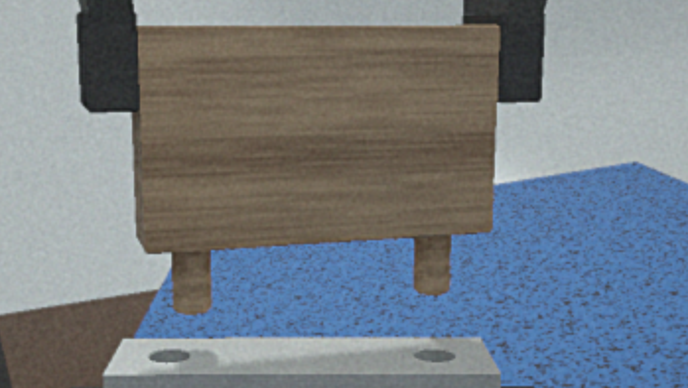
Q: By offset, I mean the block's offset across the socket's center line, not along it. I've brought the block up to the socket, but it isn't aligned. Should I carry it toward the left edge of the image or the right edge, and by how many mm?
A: The left edge, 2.4 mm
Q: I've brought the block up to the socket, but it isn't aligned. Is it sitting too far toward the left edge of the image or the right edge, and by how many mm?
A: The right edge, 2.4 mm
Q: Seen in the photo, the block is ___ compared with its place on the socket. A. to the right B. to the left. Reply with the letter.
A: A
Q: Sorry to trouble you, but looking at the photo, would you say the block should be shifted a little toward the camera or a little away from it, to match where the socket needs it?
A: toward
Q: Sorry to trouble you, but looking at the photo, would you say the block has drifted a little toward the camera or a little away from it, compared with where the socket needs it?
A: away
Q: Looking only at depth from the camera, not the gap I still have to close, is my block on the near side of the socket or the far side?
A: It's on the far side.
